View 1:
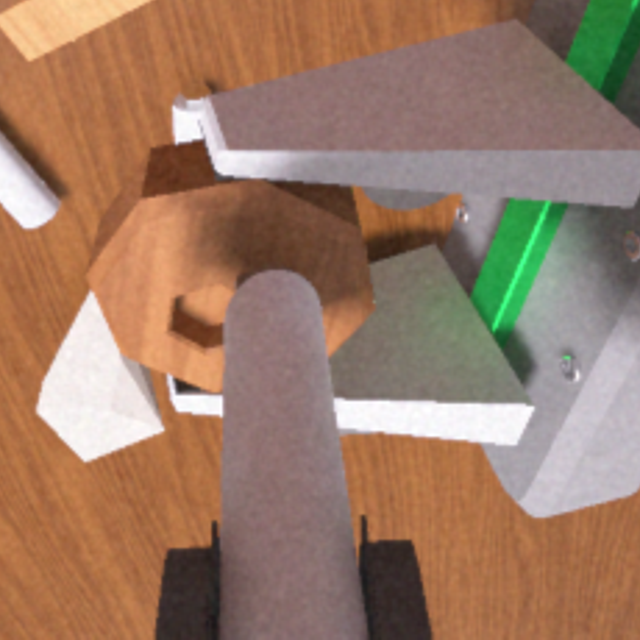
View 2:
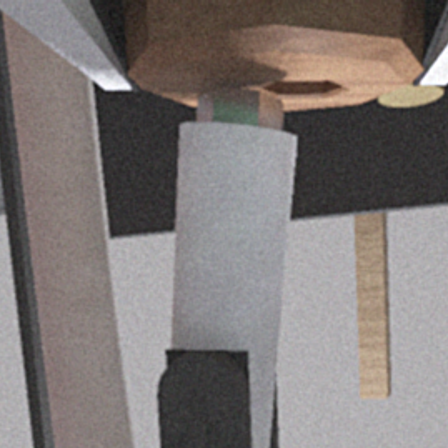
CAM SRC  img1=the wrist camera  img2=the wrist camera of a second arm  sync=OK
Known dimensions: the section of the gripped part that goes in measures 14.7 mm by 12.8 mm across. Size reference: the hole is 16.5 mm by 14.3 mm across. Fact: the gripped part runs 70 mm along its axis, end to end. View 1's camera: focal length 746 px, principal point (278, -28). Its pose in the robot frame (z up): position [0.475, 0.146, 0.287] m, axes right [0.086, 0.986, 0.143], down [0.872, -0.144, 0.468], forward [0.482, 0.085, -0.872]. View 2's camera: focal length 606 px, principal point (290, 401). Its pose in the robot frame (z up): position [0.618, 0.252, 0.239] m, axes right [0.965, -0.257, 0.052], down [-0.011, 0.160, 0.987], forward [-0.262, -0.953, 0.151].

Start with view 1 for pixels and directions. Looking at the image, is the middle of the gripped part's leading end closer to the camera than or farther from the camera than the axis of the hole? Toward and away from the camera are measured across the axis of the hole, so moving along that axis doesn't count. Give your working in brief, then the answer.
View 1: tip at (271, 294), hole at (212, 321)
View 2: tip at (241, 96), hole at (301, 90)
Let g be the gap along the axis, d the offset away from view 1's camera, and s the offset to the right in view 1
s ≈ 9.9 mm
In view 1 it looks -4.4 mm out along the axis: 0.77 g + 0.64 d - 0.03 s = -4.4
In view 2 it looks -10.3 mm across the axis (right is positive): 0.99 d - 0.1 s = -10.3
Solving: g = 2.5 mm, d = -9.4 mm
Answer: Closer

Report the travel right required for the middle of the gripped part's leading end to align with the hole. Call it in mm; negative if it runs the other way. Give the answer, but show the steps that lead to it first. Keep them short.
Tip at (271, 294), hole at (212, 321)
Gap along the axis ≈ 2.5 mm
Pushed straight in, it lands at (270, 283)
Its miss has a component of 57.0 px right
Scale that way ≈ 5.73 px/mm
Offset = 57.0 / 5.73 = 9.9 mm
Answer: -9.9
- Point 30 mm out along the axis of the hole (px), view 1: (200, 501)
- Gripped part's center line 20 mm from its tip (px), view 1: (277, 396)
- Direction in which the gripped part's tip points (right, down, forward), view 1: [-0.05, -0.32, 0.94]
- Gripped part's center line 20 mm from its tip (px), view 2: (233, 219)
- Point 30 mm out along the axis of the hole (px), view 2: (303, 259)
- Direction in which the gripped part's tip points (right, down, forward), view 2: [0.09, -0.96, -0.26]
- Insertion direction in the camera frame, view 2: [-0.02, -0.96, -0.28]
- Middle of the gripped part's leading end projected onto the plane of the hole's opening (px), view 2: (240, 80)
